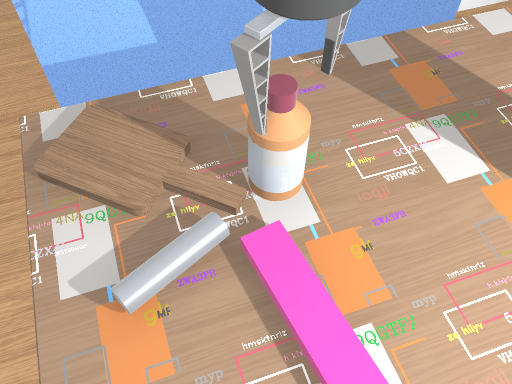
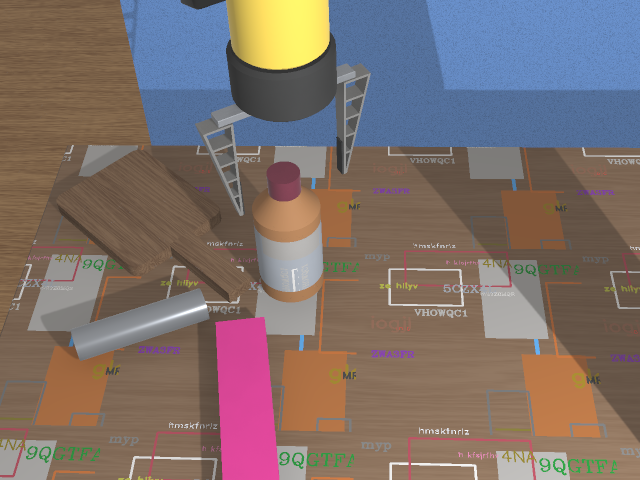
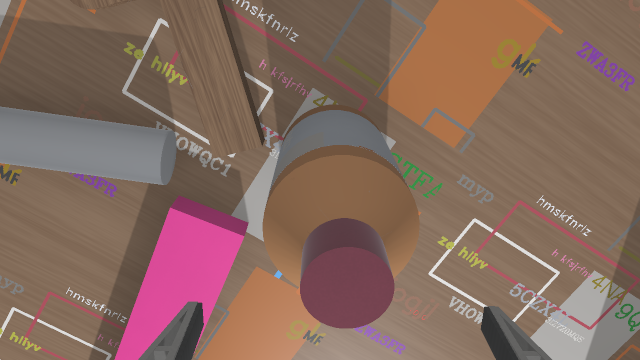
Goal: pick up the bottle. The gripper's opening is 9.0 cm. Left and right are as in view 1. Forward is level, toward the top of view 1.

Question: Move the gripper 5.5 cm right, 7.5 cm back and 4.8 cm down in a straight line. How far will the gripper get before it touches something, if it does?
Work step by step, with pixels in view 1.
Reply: Path of the gripper's tip: (294, 100) to (359, 204)
Height above the table: 12.4 cm to 7.6 cm
Nothing is in the way.
Answer: All the way
